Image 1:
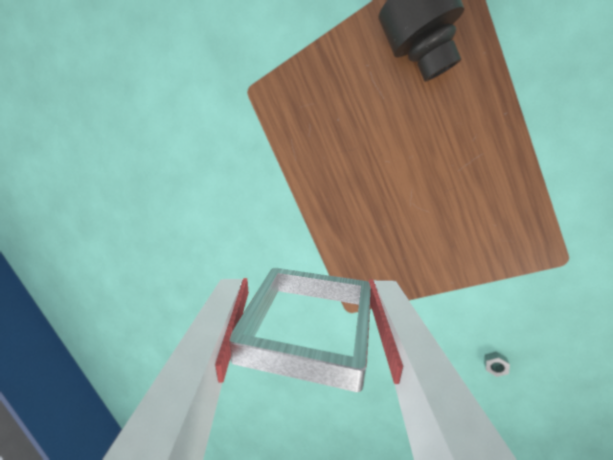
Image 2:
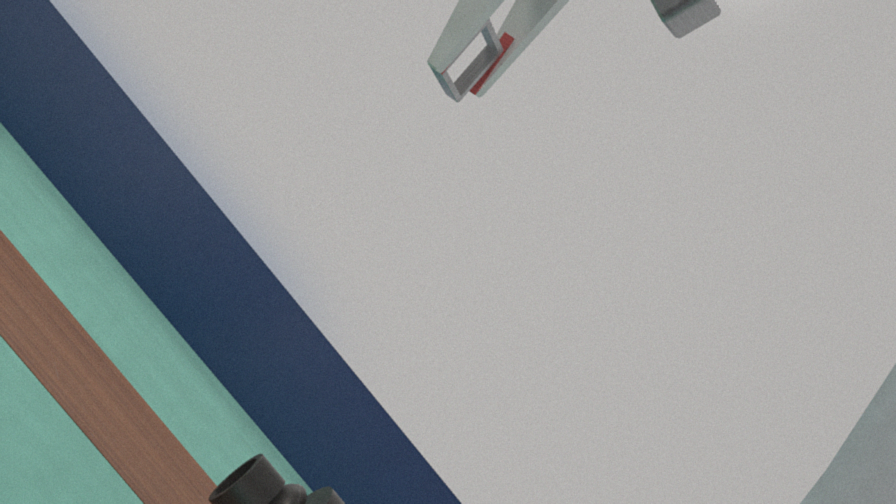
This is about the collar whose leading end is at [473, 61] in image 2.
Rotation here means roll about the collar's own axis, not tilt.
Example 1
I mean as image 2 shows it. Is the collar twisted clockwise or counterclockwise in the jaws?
clockwise
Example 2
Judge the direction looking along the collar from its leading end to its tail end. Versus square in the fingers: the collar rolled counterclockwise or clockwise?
clockwise
